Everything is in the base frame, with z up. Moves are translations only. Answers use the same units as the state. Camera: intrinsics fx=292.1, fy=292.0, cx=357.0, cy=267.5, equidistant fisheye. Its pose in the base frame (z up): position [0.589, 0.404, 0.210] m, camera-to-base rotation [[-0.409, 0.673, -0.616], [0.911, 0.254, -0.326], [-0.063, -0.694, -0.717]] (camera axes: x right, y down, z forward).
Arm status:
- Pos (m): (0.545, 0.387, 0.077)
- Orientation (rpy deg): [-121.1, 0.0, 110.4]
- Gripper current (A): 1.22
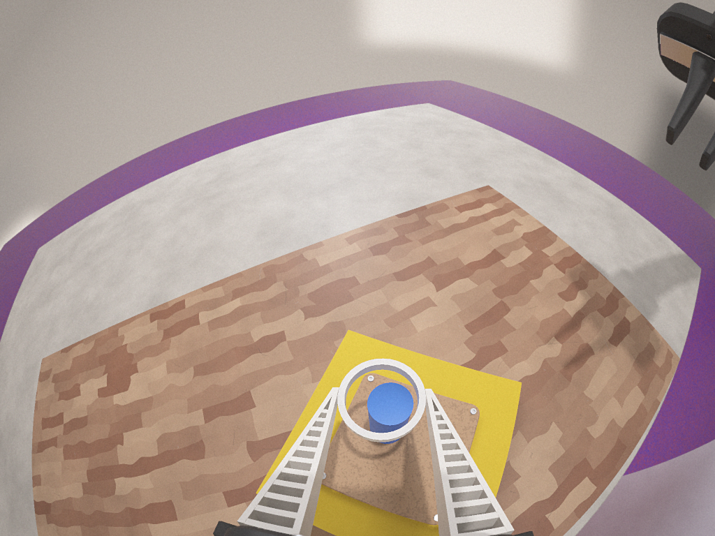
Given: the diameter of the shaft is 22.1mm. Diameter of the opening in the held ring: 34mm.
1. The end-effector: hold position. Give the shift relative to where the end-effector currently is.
(0.000, 0.000, 0.000)
